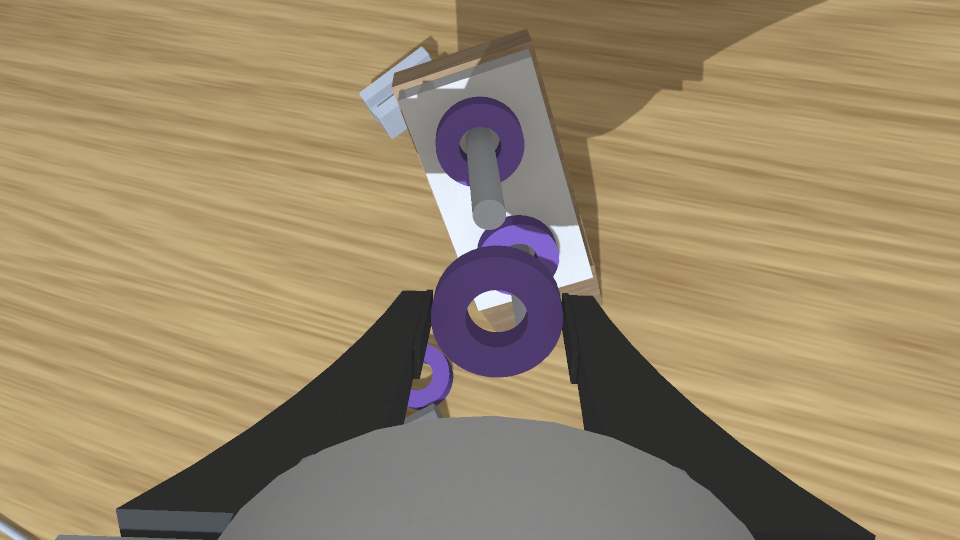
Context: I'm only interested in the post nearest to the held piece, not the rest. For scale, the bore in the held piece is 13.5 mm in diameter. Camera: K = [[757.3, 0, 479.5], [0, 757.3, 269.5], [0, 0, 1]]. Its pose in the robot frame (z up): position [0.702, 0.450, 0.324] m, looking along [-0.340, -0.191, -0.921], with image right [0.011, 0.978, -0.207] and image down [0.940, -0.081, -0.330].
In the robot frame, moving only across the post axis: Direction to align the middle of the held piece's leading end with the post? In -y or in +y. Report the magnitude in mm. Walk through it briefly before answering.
Move right ≈ 0.9 mm, along [-0.10, 0.98, -0.15]
Move away from the camera ≈ -3.9 mm, along [0.63, -0.05, -0.77]
y: 0.9 × 0.98 + -3.9 × -0.05 = 1.1 mm
=> +y, 1.1 mm
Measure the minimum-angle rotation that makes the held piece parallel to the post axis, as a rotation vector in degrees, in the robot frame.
[-3, 10, 1]
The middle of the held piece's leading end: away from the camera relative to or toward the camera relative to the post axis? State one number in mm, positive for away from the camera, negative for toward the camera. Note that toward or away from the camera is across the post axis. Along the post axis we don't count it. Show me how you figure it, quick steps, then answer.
Leading end at (497, 304), post at (489, 214)
Gap along the axis ≈ 37.4 mm
Pushed straight on, it lands at (487, 228)
Its miss has a component of 13.1 px away from the camera
Scale that way ≈ 3.37 px/mm
Offset = 13.1 / 3.37 = 3.9 mm
=> 3.9
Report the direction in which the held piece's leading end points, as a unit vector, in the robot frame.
[-0.66, -0.12, -0.75]
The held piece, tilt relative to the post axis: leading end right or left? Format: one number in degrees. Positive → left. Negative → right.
-3
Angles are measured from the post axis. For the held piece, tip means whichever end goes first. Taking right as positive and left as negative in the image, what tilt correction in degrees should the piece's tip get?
-3°
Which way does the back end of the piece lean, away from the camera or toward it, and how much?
Toward the camera, 10 degrees.
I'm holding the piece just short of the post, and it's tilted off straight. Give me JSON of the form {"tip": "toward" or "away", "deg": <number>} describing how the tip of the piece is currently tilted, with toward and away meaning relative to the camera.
{"tip": "away", "deg": 10}
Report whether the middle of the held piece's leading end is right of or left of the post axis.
Left
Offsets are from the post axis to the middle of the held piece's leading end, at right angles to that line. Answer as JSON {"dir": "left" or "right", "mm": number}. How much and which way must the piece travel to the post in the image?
{"dir": "right", "mm": 0.9}
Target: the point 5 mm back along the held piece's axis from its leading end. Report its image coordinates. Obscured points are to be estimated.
(496, 314)
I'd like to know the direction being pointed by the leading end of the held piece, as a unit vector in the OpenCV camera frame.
[0.03, -0.36, 0.93]
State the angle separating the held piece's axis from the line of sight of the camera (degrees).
24 degrees
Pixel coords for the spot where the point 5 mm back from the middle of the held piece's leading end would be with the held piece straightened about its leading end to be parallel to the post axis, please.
(498, 317)
